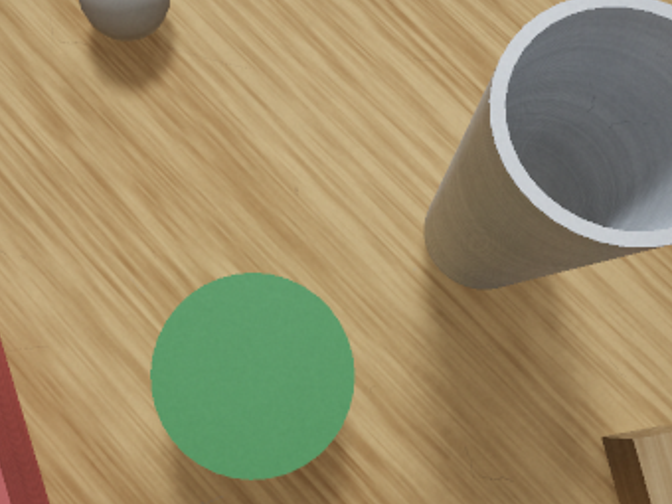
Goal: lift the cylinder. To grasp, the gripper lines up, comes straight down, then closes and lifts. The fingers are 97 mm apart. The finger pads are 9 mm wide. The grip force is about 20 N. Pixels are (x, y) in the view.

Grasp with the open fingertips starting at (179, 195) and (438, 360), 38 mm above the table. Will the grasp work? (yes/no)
no
